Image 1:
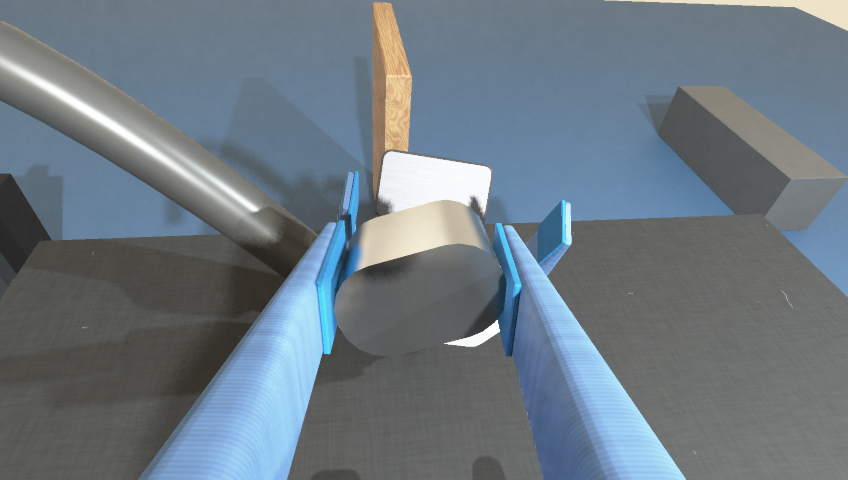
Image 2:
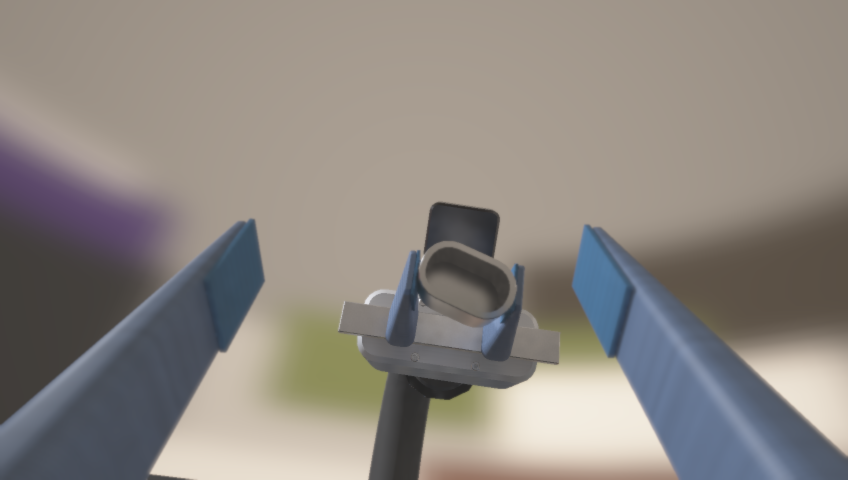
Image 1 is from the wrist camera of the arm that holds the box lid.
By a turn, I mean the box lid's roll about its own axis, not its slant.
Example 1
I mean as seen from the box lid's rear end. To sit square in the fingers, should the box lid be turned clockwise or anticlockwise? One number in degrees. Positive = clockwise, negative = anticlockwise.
17

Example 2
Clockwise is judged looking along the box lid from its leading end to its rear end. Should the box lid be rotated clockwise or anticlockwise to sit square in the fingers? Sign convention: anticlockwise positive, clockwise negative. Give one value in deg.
17

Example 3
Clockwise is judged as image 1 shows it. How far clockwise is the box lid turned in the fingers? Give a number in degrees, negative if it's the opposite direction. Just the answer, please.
-17
